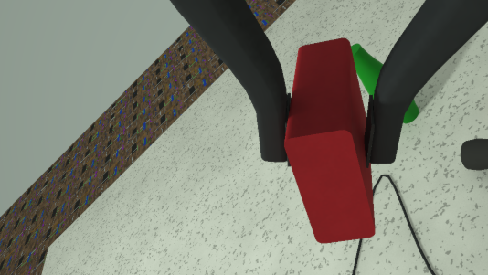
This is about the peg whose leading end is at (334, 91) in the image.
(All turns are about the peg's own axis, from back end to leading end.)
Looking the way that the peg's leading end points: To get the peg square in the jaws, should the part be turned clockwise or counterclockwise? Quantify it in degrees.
14 degrees clockwise
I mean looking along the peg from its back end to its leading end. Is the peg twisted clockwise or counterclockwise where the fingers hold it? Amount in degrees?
14 degrees counterclockwise
